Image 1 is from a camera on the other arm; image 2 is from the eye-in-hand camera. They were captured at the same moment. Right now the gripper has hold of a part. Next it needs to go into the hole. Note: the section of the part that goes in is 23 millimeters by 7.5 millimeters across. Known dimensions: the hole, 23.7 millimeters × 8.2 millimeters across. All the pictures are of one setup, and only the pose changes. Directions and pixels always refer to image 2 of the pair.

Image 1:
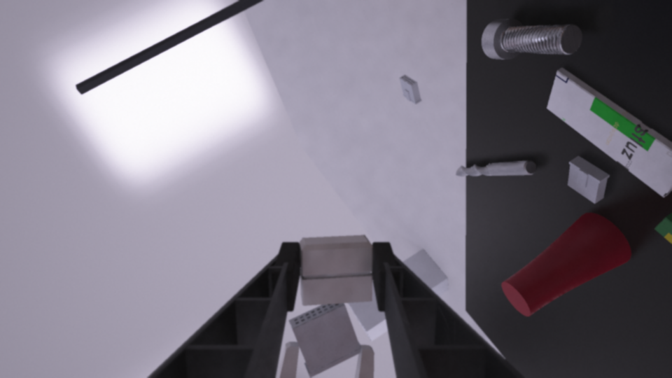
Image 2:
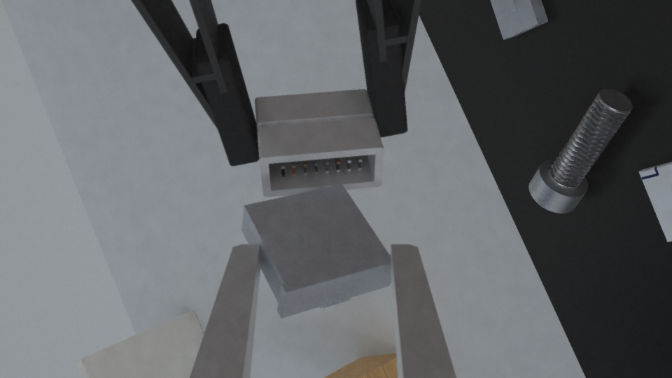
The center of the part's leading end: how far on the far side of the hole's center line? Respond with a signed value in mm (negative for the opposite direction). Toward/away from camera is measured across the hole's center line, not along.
2
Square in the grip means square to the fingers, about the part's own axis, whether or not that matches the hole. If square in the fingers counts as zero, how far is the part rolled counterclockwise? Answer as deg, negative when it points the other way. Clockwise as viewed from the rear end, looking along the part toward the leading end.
-10
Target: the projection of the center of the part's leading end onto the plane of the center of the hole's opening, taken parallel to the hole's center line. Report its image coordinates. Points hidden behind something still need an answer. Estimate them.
[289, 183]

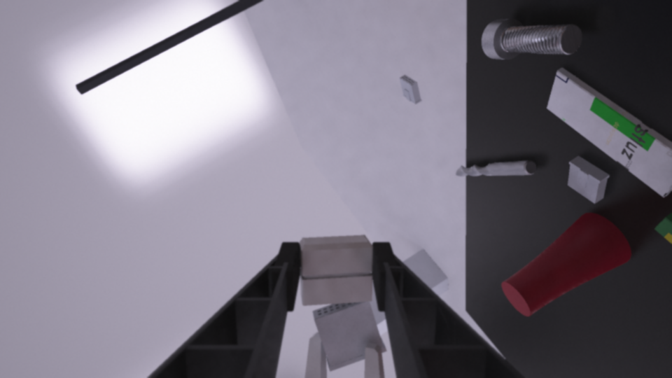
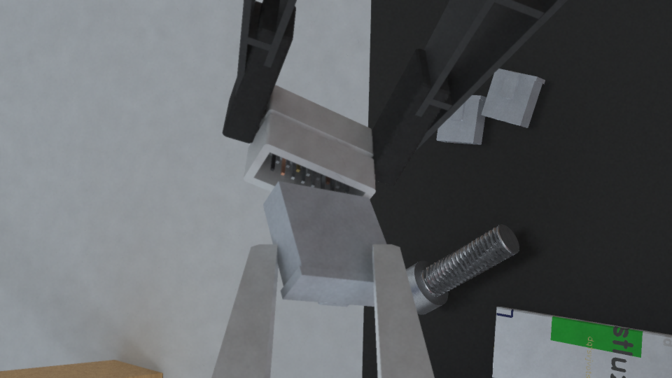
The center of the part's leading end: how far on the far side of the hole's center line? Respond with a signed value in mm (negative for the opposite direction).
1
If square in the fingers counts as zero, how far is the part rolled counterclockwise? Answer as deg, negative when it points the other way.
-30
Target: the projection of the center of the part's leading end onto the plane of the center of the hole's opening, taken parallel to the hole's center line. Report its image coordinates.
[317, 188]

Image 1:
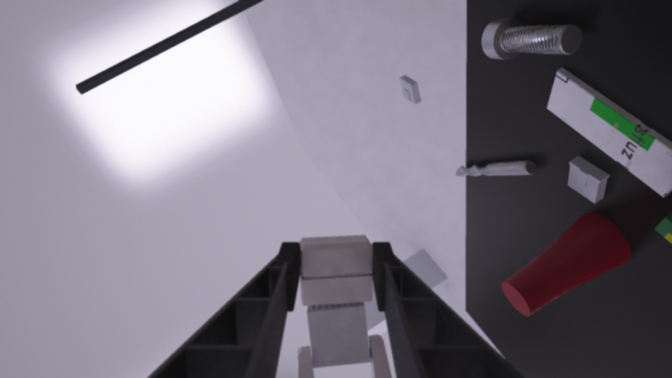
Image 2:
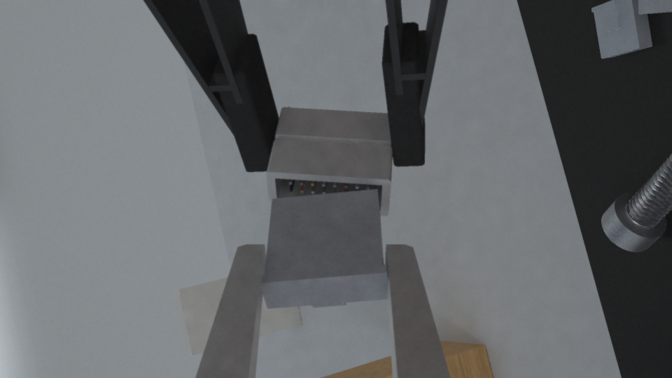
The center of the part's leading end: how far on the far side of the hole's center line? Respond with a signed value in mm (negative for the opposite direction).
0
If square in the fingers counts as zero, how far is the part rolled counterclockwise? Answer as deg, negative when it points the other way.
7
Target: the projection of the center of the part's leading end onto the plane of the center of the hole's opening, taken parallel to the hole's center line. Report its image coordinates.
[328, 194]

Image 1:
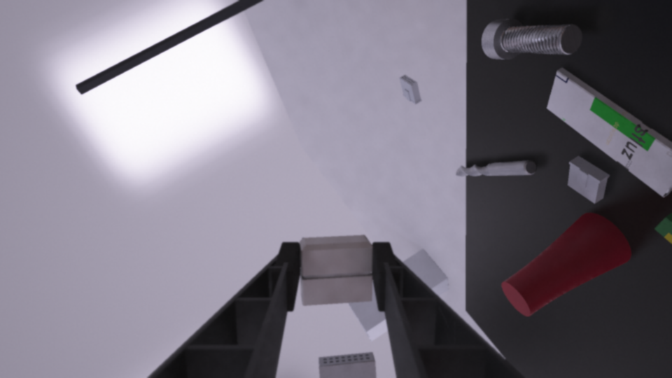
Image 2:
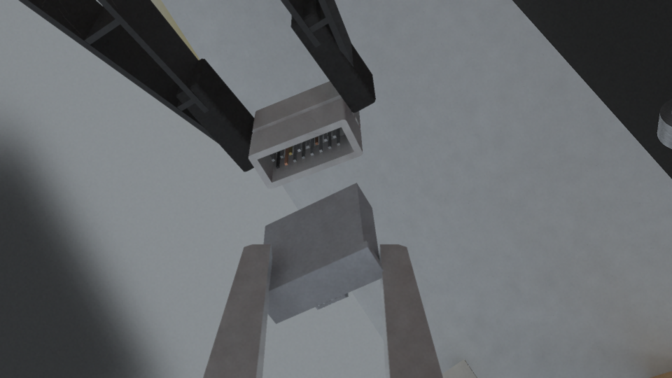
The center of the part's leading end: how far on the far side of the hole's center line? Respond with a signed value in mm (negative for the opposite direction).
-3
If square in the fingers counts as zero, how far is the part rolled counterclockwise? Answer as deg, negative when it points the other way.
28
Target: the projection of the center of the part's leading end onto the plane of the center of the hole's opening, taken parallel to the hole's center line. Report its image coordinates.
[318, 147]

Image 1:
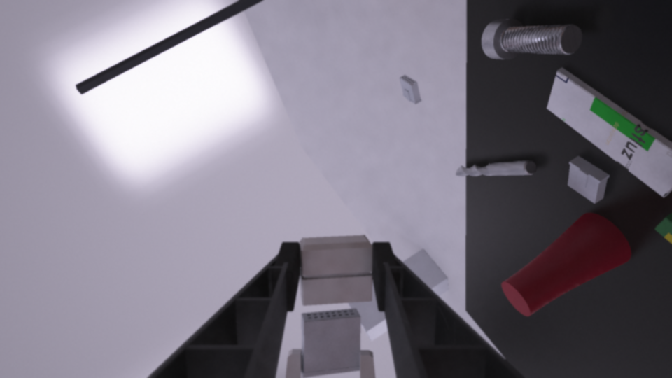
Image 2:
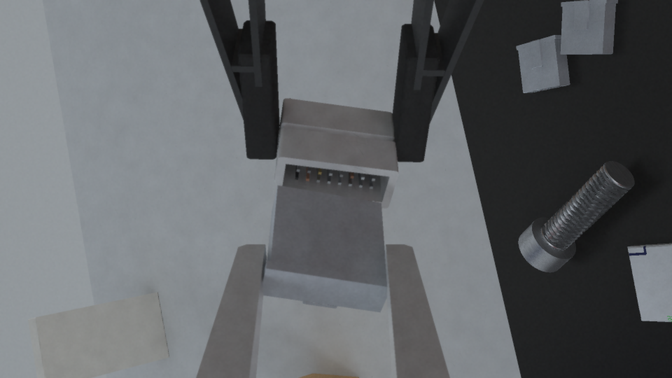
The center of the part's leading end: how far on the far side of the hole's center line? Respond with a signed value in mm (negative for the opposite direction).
0
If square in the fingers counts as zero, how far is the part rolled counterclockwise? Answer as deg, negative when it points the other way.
-13
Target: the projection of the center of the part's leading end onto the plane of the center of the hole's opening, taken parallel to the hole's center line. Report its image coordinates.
[326, 182]

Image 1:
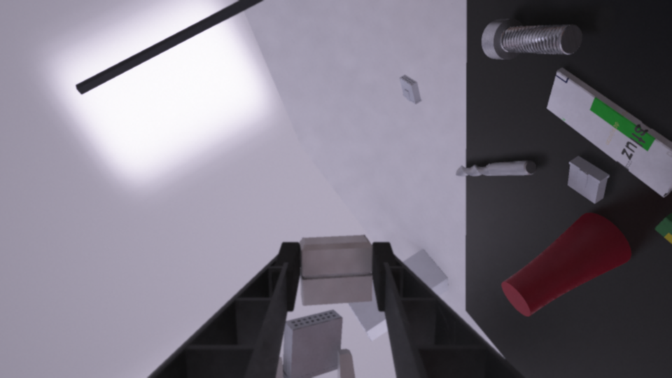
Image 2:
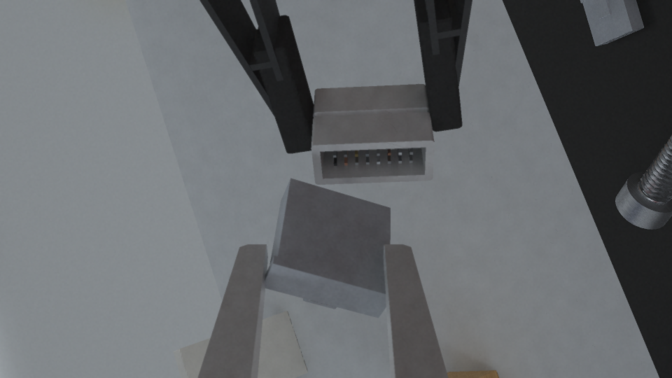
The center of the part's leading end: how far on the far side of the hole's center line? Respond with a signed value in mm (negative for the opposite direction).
3
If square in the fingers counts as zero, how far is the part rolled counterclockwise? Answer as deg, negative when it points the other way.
-20
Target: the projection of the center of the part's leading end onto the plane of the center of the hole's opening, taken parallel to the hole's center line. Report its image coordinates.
[336, 172]
